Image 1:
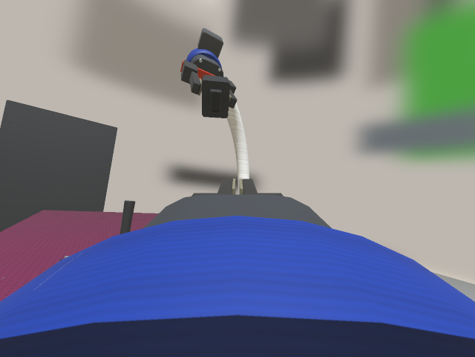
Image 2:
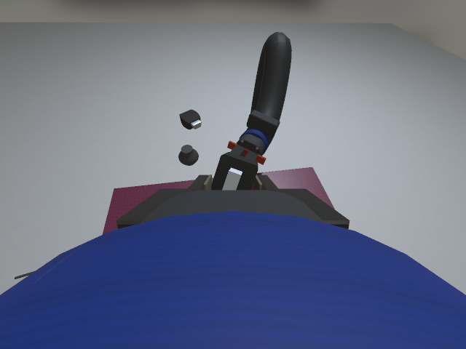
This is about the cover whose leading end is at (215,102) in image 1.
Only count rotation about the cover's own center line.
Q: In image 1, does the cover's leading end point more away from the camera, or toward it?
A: Toward

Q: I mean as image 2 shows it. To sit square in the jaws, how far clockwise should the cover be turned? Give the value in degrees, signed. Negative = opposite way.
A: -19
